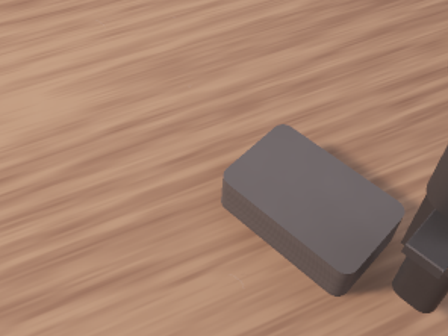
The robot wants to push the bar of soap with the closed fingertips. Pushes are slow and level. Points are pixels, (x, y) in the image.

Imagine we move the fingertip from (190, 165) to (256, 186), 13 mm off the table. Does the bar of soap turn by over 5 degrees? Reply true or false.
false

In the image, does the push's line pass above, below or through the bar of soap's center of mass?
Through it

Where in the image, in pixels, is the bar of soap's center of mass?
(308, 205)

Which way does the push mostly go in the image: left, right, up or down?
right
